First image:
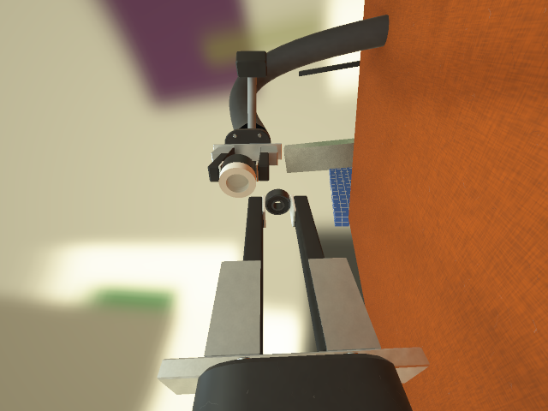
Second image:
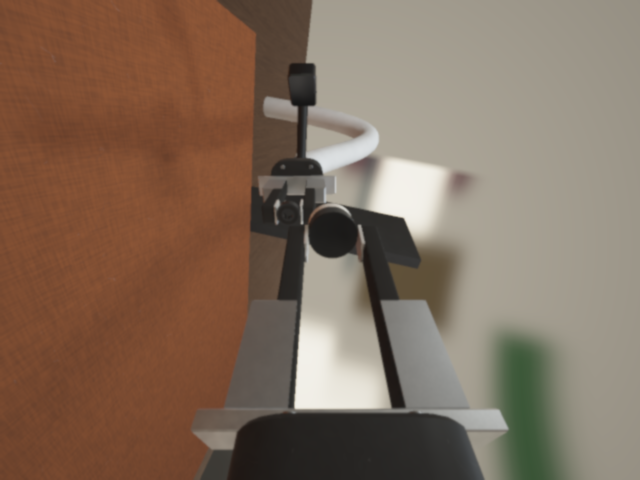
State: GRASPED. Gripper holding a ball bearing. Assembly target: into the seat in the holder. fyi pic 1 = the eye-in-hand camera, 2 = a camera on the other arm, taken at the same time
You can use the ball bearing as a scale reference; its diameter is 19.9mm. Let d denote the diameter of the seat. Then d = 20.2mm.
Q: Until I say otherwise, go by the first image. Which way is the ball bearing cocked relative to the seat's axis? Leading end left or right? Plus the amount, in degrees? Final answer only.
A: 1 deg right
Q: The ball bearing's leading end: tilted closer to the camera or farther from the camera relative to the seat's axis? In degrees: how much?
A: 4 deg farther
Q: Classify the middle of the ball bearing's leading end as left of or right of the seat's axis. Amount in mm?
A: 33.4 mm right
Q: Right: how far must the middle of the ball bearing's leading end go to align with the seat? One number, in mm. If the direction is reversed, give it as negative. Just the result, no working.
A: -33.4
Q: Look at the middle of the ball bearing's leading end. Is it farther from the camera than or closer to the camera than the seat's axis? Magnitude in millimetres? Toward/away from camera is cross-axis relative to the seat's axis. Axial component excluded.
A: 3.0 mm closer
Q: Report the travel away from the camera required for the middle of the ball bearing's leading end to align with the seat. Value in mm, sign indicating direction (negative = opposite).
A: 3.0
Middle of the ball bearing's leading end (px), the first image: (277, 199)
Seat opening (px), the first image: (237, 183)
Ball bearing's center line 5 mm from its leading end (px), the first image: (277, 203)
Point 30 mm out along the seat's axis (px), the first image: (235, 206)
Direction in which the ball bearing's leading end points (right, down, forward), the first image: [-0.04, -0.62, 0.78]
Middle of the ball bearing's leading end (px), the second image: (288, 215)
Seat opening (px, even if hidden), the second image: (330, 225)
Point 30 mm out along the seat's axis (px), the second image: (327, 214)
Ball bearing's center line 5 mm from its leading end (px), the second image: (288, 213)
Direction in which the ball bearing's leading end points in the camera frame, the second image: [0.01, 0.44, -0.90]
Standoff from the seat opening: 25.0 mm
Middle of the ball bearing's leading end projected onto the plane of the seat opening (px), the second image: (285, 224)
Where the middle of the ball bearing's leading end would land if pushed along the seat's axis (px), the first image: (275, 181)
